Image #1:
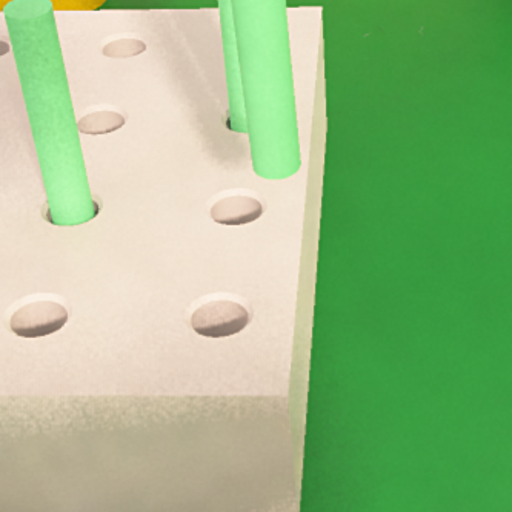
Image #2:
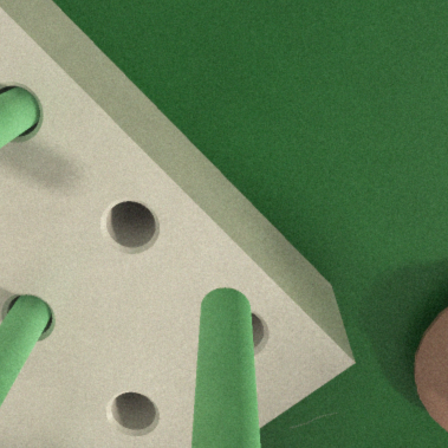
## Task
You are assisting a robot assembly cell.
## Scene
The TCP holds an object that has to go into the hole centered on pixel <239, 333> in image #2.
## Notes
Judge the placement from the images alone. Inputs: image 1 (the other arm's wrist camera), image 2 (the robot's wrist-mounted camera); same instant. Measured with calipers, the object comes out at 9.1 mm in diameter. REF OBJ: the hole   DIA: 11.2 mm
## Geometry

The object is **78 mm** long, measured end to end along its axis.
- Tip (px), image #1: (276, 164)
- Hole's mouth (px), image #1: (219, 314)
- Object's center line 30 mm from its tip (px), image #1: (260, 19)
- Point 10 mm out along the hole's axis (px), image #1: (213, 273)
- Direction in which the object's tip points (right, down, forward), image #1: [0.06, 0.67, 0.74]
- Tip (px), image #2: (225, 309)
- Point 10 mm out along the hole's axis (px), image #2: (239, 359)
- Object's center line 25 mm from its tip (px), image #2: (225, 410)
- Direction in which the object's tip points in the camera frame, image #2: [0.11, -0.35, 0.93]
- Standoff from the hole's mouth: 22.8 mm
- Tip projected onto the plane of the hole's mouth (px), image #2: (227, 254)
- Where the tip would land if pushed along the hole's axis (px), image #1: (284, 261)
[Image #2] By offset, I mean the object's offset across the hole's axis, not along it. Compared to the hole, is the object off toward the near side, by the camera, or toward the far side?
Toward the near side, 19.6 mm.
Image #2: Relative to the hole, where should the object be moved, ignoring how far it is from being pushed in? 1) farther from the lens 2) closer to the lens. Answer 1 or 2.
1
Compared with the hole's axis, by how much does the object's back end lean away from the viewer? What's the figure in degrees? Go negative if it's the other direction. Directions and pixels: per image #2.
3.5
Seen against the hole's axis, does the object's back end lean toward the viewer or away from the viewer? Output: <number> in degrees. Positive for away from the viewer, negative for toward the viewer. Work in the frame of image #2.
3.5
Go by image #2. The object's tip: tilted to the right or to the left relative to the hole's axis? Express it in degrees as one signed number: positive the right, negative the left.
-1.2
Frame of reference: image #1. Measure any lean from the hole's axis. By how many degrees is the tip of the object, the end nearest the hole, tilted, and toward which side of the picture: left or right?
1.9° to the right
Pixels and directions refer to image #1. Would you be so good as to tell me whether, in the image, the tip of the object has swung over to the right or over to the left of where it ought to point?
It has swung 1.9° over to the right.
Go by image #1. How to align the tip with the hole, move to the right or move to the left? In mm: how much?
Left, 13.7 mm
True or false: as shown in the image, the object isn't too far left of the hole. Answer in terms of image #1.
True
